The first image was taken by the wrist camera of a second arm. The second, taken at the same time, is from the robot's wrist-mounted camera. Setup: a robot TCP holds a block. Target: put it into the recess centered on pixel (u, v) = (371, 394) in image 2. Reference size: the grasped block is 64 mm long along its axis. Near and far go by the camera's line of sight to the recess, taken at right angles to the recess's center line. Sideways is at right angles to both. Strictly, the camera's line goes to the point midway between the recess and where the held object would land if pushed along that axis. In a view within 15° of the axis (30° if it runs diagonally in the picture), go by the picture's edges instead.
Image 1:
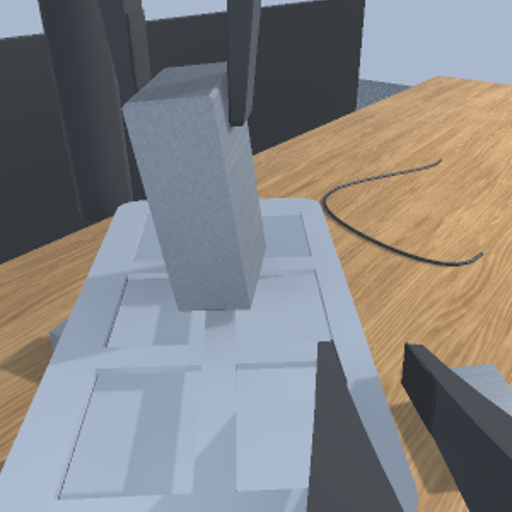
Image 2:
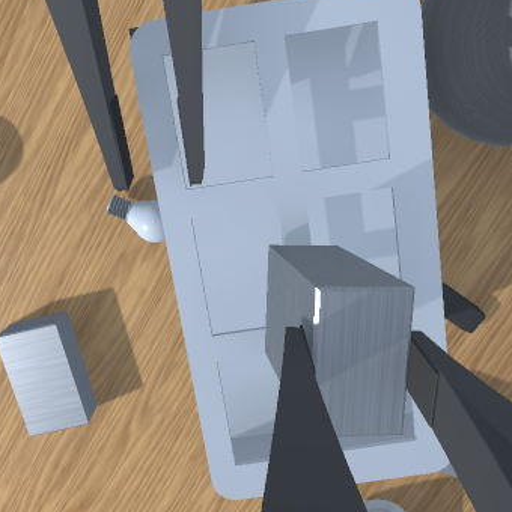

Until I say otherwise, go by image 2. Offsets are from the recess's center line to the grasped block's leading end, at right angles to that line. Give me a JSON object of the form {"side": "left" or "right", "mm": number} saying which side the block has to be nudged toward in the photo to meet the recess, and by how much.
{"side": "right", "mm": 10.0}
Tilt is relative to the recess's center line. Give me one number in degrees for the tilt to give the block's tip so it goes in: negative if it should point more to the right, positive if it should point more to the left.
-8°
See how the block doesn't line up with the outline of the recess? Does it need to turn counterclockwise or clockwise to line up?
counterclockwise
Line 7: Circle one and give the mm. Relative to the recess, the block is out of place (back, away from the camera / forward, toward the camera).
Forward, toward the camera, 43.4 mm
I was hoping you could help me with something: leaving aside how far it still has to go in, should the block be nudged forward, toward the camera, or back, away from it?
back
